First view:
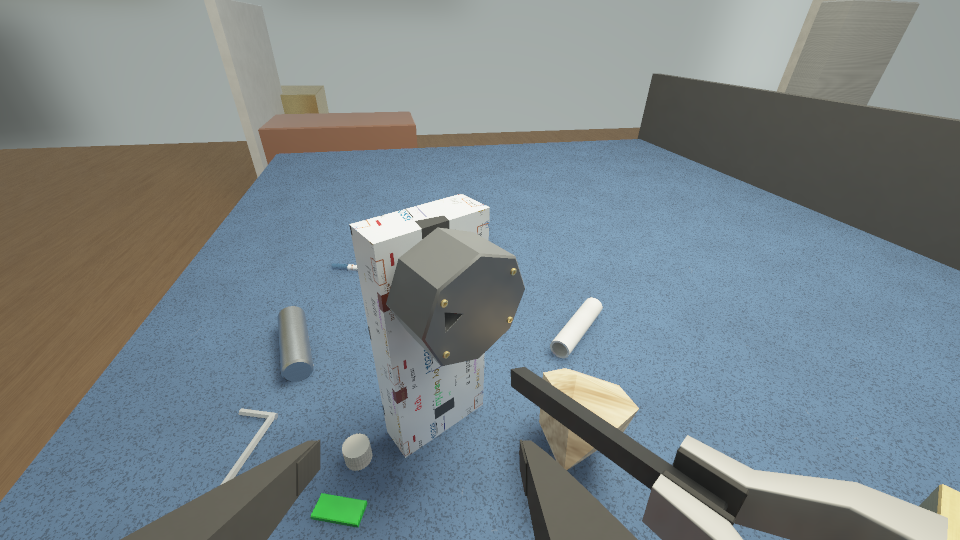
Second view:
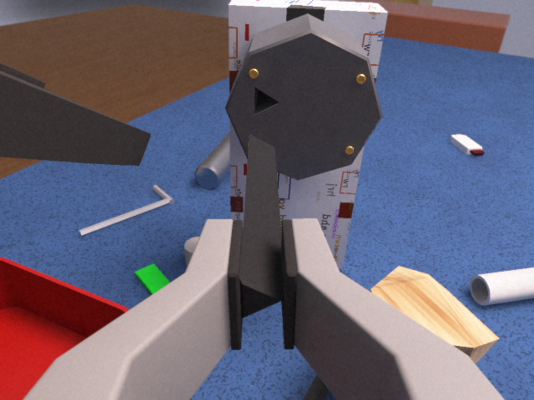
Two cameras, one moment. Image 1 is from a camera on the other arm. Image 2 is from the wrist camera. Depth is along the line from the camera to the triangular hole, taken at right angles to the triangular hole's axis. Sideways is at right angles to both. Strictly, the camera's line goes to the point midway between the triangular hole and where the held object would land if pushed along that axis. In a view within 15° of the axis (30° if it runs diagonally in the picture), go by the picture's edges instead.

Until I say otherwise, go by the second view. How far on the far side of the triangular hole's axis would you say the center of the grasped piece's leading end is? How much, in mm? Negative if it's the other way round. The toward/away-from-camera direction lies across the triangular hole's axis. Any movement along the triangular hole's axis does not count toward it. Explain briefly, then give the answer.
The second view: tip at [258, 146], triangular hole at [262, 101]
The first view: tip at [514, 373], triangular hole at [451, 319]
Let g be the gap along the axis, d the offset away from the second view's camera, and s the offset to the right in the second view
s ≈ 0.6 mm
In the second view it looks 16.7 mm out along the axis: 0.34 g + 0.94 d = 16.7
In the first view it looks 37.4 mm out along the axis: 0.78 g + 0.48 d + 0.41 s = 37.4
Solving: g = 47.2 mm, d = 0.7 mm
Final answer: 0.7
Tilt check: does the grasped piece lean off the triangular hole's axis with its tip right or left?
left
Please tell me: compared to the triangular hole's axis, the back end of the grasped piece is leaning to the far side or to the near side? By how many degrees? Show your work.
If it were straight, the grasped piece would be seen about 26° from end-on
It's seen about 21° from end-on
Its back end leans 26 - 21 = 5° to the near side, so its tip points to the far side
Final answer: near side, 5 degrees
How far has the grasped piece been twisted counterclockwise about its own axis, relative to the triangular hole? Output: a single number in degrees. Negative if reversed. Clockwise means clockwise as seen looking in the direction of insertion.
2
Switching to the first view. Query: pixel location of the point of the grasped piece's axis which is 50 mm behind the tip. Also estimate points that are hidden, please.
[615, 444]
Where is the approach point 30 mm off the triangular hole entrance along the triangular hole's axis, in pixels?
[488, 351]
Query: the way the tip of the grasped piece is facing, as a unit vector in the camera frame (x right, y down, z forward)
[-0.68, -0.34, 0.66]
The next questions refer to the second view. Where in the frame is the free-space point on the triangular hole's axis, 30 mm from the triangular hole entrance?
[259, 127]
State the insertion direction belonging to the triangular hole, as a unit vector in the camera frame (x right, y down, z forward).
[0.04, -0.54, 0.84]
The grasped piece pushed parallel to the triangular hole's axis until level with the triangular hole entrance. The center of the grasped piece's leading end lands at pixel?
[263, 102]
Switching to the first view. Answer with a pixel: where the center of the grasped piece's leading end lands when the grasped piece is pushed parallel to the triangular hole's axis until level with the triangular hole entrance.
[452, 320]
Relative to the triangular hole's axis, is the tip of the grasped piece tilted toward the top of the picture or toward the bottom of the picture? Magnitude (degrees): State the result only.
down, 5 degrees
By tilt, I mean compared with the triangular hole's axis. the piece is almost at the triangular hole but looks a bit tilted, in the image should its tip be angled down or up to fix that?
its tip should be angled up.
